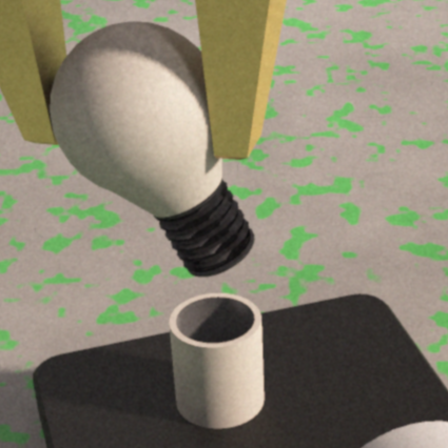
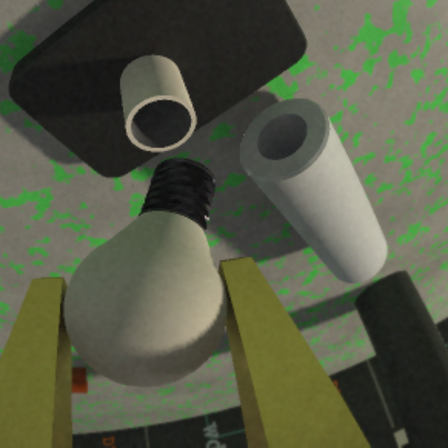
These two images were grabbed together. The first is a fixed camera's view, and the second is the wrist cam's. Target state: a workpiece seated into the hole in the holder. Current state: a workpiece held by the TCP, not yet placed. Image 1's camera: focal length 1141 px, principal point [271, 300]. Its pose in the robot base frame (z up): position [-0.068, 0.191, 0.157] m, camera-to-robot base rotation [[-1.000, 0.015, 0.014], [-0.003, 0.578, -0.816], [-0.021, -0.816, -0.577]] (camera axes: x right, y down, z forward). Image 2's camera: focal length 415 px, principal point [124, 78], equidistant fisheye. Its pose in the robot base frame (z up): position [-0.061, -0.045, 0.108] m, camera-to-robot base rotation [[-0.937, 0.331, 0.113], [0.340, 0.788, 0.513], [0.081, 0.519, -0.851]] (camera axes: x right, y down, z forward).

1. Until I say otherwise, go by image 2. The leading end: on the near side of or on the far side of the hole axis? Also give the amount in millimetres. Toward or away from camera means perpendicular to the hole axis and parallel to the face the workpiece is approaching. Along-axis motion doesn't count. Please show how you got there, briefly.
Image 2: leading end at [185, 177], hole at [161, 124]
Image 1: leading end at [221, 253], hole at [215, 319]
Let g be the gap along the axis, d the offset away from image 2's camera, and s the offset to the right in image 2
s ≈ 2.3 mm
In image 2 it looks 12.4 mm out along the axis: 0.63 g + 0.78 d - 0.01 s = 12.4
In image 1 it looks 11.6 mm out along the axis: 0.81 g - 0.58 d - 0.1 s = 11.6
Solving: g = 16.5 mm, d = 2.6 mm
Answer: 2.6 mm to the far side
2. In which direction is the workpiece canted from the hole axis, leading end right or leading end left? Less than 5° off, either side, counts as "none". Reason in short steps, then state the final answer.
Leading end at [185, 177]
30 mm back along its center line: [147, 304]
If it were straight, that would be at [217, 299]
The difference has a component of 70.7 px left
At about 5.86 px/mm, that's 70.7 / 5.86 = 12.1 mm
Its tail end leans asin(12.1 / 30) = 24° that way, so its leading end points right
Answer: Right
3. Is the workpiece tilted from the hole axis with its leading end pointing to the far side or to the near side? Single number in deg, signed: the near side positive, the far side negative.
2
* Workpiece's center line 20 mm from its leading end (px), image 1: [168, 163]
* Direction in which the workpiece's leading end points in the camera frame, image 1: [0.42, 0.74, 0.52]
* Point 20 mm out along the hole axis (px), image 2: [175, 184]
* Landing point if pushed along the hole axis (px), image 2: [172, 130]
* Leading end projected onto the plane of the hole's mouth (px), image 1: [225, 328]
